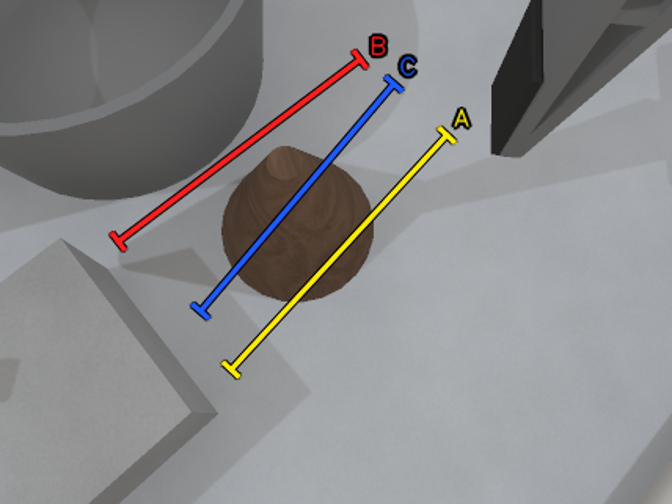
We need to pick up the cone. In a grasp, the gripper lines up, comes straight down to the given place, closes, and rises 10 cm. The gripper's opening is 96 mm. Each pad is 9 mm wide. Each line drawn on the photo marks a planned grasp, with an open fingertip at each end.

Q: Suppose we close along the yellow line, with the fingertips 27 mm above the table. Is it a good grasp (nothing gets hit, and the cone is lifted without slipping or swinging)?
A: No.
